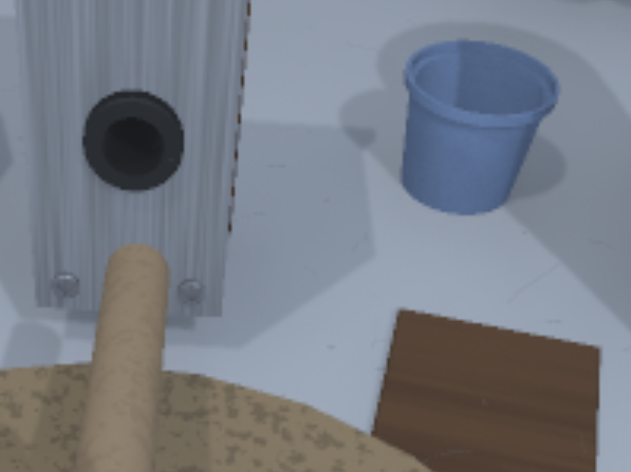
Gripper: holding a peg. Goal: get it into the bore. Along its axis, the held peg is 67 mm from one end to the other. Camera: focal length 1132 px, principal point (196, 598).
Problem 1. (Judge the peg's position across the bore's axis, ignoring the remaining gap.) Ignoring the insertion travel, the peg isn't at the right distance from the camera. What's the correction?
Move it farther from the camera.
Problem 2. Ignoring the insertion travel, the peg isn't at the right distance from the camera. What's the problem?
It's too close to the camera.
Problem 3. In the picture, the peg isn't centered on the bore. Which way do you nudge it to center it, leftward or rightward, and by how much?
Leftward, 2 mm
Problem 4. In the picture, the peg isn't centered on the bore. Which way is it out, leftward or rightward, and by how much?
Rightward, 2 mm
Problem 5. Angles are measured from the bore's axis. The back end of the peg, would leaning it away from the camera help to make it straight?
Yes
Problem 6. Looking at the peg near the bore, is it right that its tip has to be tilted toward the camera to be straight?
Yes
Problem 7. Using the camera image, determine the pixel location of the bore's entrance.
(133, 147)
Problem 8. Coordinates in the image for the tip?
(138, 271)
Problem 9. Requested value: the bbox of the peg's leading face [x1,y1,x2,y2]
[110, 245, 166, 296]
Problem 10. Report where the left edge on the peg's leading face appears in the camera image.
(110, 267)
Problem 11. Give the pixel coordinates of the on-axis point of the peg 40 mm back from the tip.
(116, 455)
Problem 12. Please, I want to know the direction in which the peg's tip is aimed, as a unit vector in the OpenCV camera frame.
[0.02, -0.70, 0.72]
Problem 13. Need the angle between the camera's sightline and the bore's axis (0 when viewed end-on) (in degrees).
30 deg
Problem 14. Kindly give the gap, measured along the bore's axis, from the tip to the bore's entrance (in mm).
35 mm
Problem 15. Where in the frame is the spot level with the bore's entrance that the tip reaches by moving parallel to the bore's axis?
(150, 129)
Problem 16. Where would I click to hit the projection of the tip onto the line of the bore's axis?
(118, 289)
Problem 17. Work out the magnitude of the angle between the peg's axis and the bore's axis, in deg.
7 deg
